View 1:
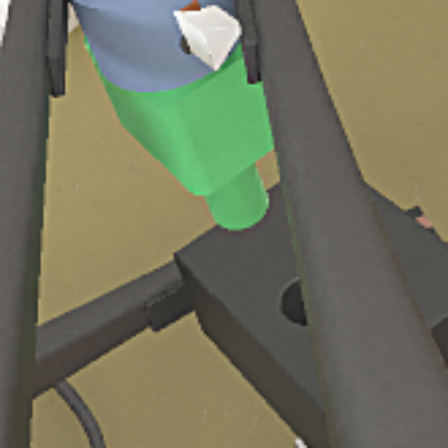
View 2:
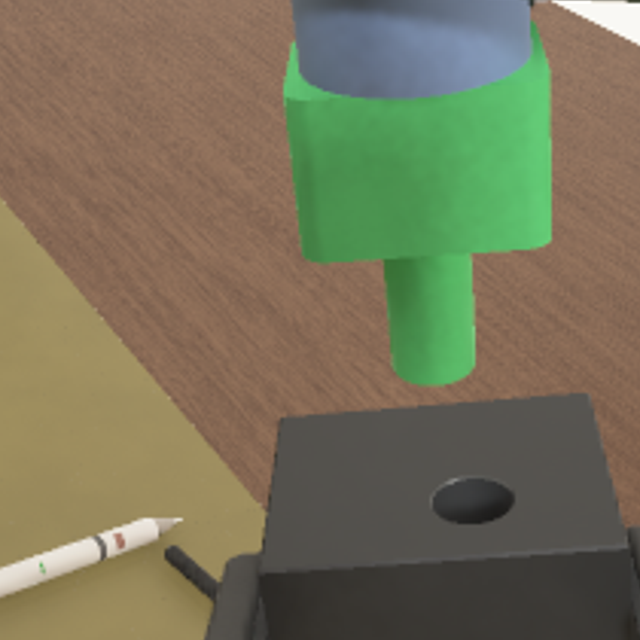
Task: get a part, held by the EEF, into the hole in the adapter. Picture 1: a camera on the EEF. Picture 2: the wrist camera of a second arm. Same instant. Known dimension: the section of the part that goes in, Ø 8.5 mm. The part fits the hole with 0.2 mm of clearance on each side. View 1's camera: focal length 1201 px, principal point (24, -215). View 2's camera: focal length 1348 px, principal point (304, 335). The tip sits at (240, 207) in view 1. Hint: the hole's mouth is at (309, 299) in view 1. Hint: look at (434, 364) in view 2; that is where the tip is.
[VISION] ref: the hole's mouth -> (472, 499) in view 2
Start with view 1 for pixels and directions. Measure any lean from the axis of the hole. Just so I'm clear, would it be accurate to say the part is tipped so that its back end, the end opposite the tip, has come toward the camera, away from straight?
Yes

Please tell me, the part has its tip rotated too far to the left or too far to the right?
Too far to the right.

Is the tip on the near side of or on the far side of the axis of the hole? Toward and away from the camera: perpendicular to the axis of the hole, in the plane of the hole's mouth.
far side

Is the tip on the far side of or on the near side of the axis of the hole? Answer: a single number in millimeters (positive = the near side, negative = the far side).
-0.7
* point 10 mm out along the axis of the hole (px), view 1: (293, 250)
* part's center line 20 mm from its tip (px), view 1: (198, 105)
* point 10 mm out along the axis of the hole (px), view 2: (465, 422)
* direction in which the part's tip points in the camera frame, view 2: [0.10, 0.86, 0.50]
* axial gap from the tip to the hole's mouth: 19.9 mm
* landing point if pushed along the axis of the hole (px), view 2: (449, 525)
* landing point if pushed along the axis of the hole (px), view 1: (275, 305)

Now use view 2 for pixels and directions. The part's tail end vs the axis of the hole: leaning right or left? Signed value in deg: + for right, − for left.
+2

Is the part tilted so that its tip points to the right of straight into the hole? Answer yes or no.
no
